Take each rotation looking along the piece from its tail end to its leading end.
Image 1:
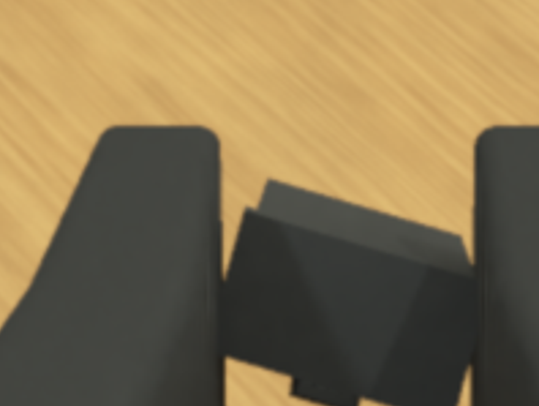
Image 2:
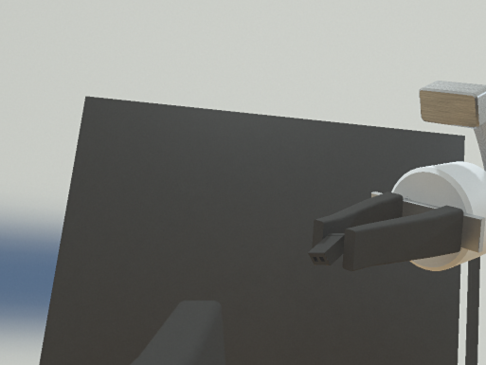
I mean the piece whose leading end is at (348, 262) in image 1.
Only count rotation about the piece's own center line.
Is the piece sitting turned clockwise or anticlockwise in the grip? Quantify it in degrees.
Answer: 16.0° clockwise

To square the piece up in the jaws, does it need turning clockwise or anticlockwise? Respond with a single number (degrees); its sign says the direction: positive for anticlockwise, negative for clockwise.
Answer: 16.0
